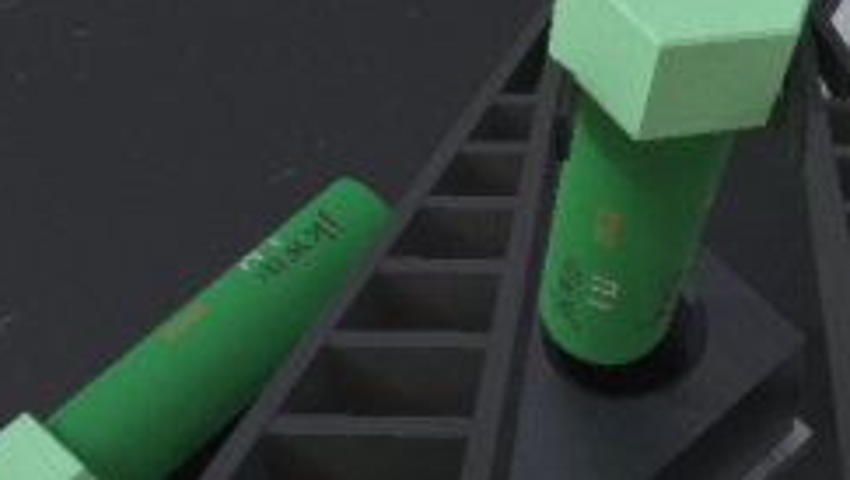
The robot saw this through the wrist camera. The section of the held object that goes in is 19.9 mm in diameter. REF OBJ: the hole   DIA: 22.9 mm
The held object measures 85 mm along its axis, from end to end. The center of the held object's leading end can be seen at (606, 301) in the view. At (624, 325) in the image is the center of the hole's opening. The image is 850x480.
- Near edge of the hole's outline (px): (629, 391)
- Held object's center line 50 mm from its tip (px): (653, 122)
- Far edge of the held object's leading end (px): (603, 243)
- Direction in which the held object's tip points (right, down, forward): [-0.14, 0.59, 0.80]
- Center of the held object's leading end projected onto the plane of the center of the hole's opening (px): (608, 339)

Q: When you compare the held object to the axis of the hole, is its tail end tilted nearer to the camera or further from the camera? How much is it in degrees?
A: Nearer, 4°

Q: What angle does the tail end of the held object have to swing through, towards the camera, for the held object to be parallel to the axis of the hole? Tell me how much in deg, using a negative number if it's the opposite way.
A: -4

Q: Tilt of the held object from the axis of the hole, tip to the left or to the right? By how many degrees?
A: Left, 8°

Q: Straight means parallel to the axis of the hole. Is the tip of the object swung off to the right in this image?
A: No.

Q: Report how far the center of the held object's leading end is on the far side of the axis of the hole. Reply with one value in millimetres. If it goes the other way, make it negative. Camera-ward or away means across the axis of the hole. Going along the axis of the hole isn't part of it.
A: -2.4
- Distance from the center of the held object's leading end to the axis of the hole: 3.6 mm
